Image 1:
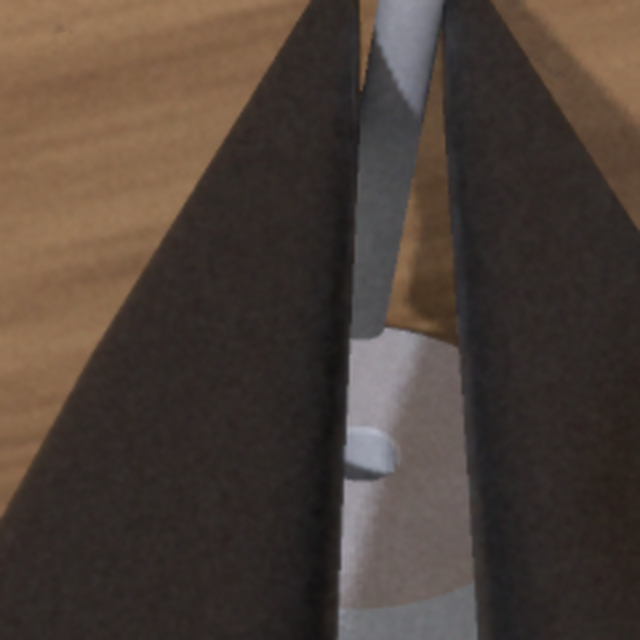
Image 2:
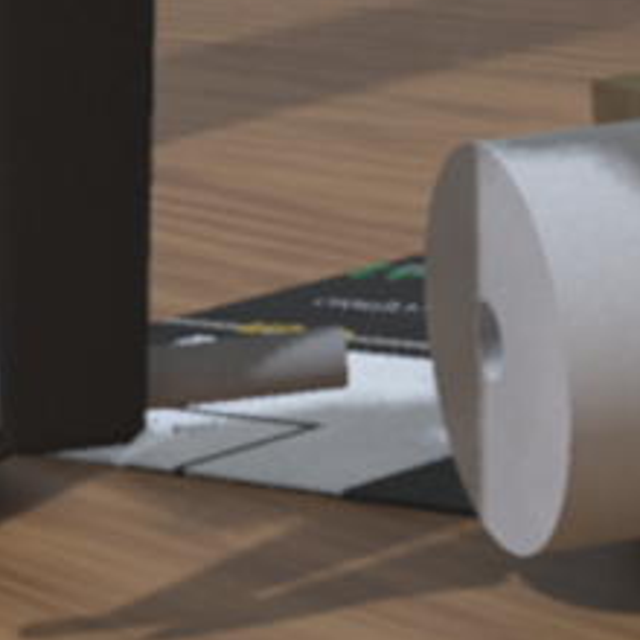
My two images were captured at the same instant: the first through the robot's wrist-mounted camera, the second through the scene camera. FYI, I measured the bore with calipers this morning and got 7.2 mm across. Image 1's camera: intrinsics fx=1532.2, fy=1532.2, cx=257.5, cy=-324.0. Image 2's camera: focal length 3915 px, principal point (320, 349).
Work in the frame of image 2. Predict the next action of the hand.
Tilt the grasped round peg's rear end 10° toward the viewer, pivoting on its tip. Move the grasped round peg 1 mm away from the viewer. Then slide it straight in.
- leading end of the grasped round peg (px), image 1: (353, 320)
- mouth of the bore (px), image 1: (361, 453)
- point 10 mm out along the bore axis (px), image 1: (359, 363)
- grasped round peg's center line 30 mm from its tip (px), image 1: (405, 36)
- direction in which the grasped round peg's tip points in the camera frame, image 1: [-0.15, 0.97, 0.20]
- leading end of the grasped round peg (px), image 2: (343, 356)
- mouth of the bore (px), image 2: (488, 340)
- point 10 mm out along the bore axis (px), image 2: (392, 354)
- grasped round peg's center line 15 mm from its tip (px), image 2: (191, 374)
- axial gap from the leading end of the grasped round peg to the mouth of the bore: 15 mm
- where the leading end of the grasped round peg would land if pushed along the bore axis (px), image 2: (489, 335)
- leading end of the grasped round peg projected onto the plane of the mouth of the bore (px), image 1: (356, 457)
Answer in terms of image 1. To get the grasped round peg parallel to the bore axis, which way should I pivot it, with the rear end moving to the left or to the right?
left
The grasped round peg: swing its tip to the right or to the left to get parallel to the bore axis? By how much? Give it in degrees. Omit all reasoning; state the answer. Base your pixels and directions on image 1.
right, 10°
